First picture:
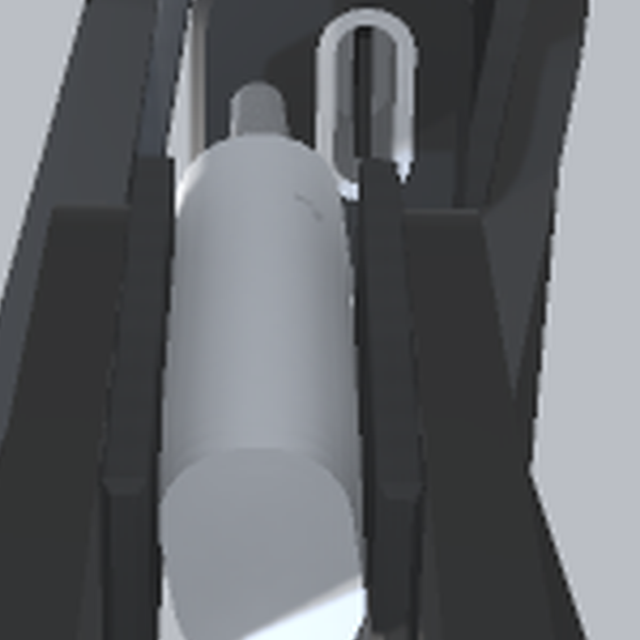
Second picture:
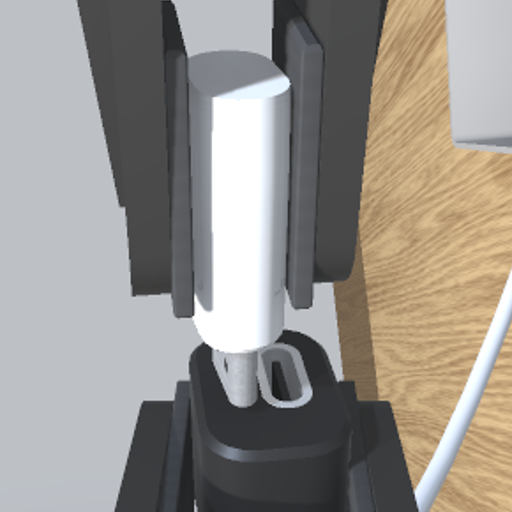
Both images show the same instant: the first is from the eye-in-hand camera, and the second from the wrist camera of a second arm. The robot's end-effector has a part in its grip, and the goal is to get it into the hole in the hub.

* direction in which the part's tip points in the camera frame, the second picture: [-0.01, 0.85, 0.52]

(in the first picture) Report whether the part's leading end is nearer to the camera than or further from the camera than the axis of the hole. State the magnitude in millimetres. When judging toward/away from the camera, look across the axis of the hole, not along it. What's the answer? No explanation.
further, 1.9 mm

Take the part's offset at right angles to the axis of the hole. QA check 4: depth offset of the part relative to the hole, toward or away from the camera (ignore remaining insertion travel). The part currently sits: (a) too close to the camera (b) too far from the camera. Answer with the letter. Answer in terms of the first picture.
b
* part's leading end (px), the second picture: (234, 380)
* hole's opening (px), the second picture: (281, 374)
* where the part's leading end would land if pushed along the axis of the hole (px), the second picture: (234, 391)

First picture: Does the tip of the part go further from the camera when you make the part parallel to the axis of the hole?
yes

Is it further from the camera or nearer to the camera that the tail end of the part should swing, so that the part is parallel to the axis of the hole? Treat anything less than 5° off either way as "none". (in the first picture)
none
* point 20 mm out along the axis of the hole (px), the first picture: (380, 332)
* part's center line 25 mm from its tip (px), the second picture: (234, 130)
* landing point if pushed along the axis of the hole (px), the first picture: (265, 142)
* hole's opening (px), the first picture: (365, 105)
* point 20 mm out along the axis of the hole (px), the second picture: (285, 183)
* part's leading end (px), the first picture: (265, 154)

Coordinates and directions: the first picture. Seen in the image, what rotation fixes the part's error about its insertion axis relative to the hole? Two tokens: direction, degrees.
clockwise 8

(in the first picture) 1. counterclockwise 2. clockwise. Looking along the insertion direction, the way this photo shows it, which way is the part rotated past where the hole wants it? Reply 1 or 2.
1

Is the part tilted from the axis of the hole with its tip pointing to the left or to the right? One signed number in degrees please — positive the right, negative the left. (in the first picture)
0

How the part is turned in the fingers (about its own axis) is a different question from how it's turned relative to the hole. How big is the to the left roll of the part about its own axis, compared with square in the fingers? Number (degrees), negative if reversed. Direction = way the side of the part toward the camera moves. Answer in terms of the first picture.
8
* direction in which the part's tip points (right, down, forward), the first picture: [0.00, -0.42, 0.91]
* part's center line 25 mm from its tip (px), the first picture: (263, 484)
